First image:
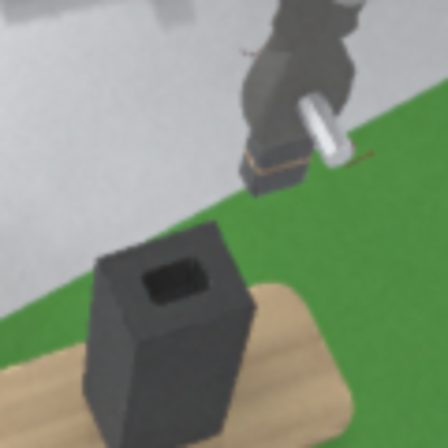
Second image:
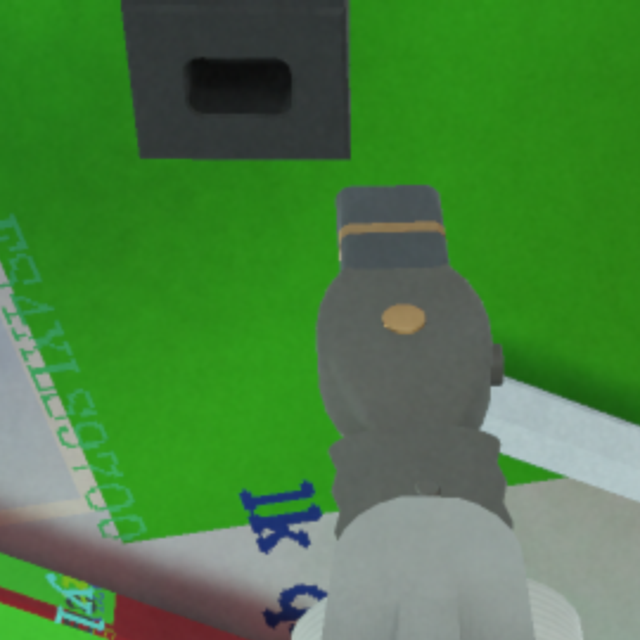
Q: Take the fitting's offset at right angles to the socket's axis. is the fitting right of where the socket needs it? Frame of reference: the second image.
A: yes

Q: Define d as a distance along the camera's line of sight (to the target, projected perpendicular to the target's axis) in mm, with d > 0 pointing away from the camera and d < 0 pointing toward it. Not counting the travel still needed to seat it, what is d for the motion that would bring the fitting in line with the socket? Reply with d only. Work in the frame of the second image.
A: 1.7

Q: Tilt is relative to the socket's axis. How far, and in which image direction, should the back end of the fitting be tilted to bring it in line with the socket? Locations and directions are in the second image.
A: 2.9° to the left

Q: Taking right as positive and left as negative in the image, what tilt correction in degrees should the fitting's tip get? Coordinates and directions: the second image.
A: 2.9°

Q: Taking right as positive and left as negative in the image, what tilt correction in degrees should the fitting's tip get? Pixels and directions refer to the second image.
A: 2.9°

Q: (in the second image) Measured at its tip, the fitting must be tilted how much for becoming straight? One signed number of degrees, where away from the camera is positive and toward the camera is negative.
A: -2.7°

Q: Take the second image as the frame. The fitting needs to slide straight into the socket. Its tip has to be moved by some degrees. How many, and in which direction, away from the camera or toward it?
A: 2.7 degrees, toward the camera.

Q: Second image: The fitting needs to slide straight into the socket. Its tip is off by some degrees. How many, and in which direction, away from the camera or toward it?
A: 2.7 degrees, away from the camera.
